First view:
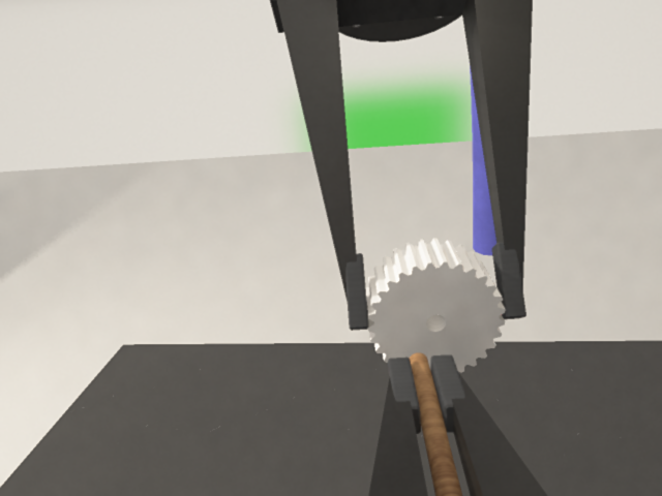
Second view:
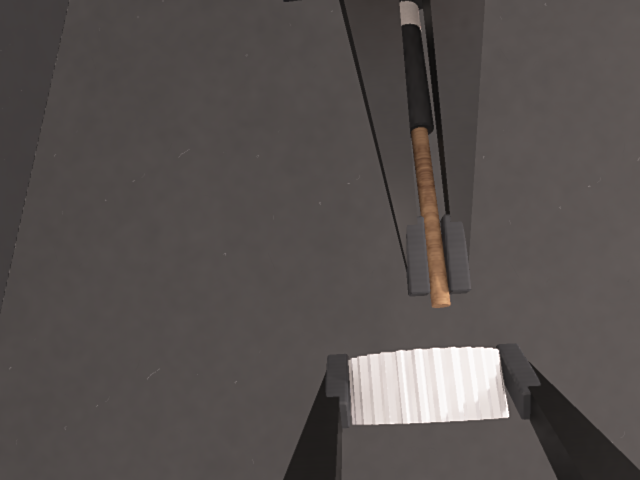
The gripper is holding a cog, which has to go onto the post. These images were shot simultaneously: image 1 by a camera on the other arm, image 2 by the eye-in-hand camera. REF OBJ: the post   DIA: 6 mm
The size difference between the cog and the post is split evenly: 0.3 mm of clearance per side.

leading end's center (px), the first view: (436, 323)
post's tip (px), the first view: (418, 360)
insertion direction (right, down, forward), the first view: [-0.02, 0.42, -0.91]
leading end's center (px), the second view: (421, 356)
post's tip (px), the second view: (441, 306)
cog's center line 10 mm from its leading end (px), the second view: (425, 390)
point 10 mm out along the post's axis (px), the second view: (445, 337)
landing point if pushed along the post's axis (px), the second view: (415, 306)
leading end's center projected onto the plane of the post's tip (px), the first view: (444, 351)
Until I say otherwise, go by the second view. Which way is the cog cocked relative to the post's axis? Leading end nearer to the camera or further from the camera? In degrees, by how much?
0°
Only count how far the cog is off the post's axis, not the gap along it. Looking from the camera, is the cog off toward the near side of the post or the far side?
Near side
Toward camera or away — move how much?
3.7 mm away from the camera.
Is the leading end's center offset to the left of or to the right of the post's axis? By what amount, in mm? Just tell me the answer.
left, 7.9 mm
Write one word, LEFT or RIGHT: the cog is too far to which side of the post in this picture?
LEFT
